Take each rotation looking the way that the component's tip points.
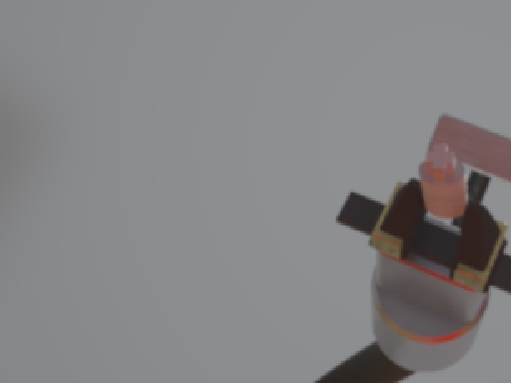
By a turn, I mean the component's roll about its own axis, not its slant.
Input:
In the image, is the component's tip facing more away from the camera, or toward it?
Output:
Toward

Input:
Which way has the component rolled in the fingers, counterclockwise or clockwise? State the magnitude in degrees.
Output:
19° clockwise
